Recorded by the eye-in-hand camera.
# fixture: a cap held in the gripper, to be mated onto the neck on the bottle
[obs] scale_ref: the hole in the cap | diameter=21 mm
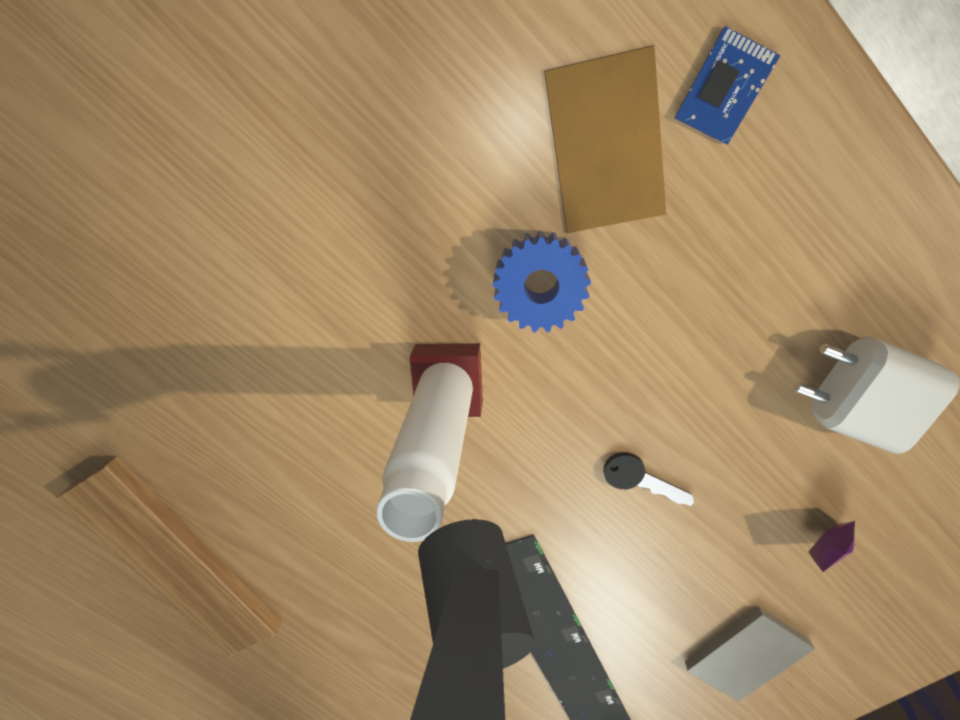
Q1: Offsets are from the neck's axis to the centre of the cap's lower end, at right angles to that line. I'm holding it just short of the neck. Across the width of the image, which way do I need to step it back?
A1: To the left.
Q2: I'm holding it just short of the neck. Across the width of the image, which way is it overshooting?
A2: To the right.
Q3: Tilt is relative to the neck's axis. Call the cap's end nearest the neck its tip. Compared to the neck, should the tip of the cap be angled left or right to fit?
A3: Right.
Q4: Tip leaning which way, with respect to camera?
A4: Toward the camera.
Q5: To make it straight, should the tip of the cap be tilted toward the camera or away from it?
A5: The tip should be tilted 15.5° away from the camera.
